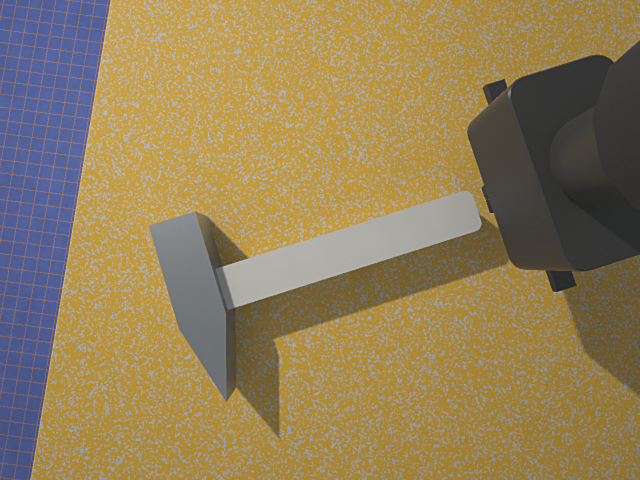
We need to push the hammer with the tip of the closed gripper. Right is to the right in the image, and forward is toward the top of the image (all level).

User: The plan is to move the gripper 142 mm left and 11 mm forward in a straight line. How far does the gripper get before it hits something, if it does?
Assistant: About 13 mm
